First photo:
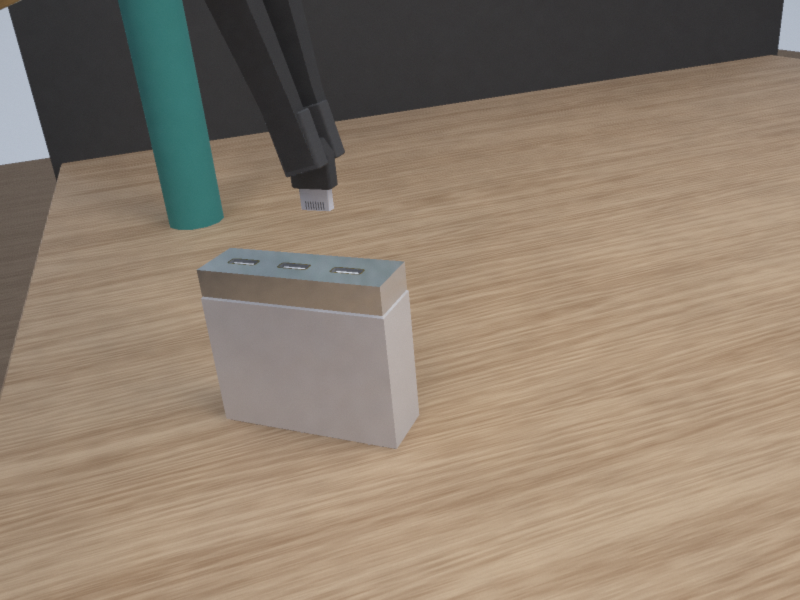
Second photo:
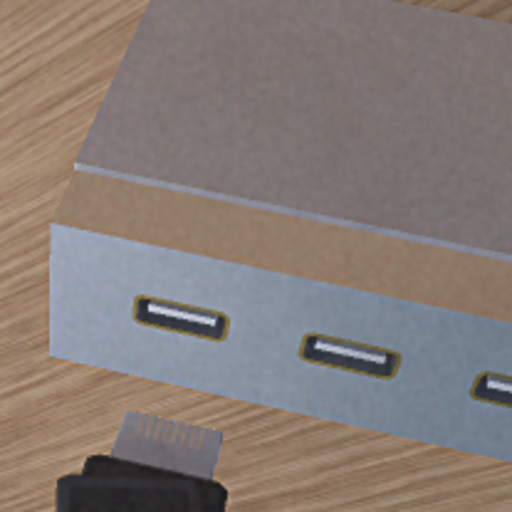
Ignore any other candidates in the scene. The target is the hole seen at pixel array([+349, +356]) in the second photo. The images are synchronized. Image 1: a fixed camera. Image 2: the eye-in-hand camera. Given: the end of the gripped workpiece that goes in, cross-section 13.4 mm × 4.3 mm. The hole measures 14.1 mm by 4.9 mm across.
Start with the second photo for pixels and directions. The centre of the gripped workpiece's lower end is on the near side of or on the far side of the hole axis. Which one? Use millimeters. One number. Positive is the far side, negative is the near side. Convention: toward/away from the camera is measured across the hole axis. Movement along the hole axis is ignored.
-9.2

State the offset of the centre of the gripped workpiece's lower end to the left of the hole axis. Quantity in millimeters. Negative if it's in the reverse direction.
21.7

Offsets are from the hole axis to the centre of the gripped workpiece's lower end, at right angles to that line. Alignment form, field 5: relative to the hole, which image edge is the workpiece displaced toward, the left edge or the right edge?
Left edge

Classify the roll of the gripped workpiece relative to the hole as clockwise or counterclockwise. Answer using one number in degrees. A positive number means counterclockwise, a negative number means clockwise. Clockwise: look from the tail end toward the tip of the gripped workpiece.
0.6

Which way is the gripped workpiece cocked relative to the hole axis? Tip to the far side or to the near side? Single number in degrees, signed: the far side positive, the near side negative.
-0.1
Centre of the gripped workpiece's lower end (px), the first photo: (317, 209)
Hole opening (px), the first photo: (293, 266)
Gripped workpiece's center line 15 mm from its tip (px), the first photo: (313, 173)
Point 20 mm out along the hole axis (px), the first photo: (287, 224)
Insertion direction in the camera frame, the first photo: [0.08, 0.90, 0.42]
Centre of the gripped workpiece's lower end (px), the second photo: (173, 430)
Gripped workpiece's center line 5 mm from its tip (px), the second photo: (164, 458)
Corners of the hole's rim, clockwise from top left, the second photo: (307, 334), (398, 354), (390, 377), (301, 357)
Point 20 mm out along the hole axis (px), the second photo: (331, 451)
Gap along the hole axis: 31.2 mm
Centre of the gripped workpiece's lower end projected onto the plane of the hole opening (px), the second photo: (219, 279)
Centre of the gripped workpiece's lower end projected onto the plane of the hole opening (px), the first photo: (327, 278)

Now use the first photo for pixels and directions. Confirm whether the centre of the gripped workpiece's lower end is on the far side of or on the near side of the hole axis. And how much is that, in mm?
Near side, 19.3 mm

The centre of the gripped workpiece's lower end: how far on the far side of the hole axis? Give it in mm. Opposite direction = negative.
-19.3
